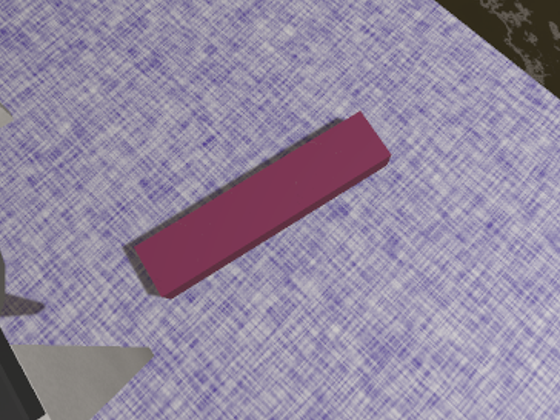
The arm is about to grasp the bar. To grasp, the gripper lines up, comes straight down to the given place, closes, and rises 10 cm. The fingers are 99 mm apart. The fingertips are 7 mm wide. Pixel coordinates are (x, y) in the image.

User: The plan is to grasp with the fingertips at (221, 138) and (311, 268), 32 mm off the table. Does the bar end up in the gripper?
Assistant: No
